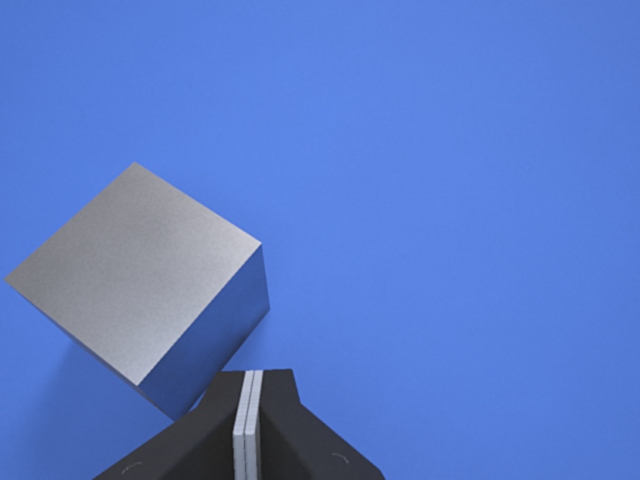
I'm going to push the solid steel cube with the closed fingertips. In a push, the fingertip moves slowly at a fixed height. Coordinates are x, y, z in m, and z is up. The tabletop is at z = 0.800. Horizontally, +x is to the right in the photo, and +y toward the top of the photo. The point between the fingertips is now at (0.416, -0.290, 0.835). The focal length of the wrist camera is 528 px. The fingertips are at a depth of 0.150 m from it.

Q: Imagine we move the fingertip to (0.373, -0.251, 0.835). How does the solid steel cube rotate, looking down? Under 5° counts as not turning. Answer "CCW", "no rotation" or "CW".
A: CW

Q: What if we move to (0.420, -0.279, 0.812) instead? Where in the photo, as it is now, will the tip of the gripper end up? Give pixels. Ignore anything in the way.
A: (274, 390)

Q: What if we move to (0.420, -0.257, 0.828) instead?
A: (275, 308)

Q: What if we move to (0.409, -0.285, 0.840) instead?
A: (231, 386)

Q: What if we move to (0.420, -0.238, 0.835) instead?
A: (278, 249)

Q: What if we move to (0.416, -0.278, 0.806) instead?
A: (264, 391)
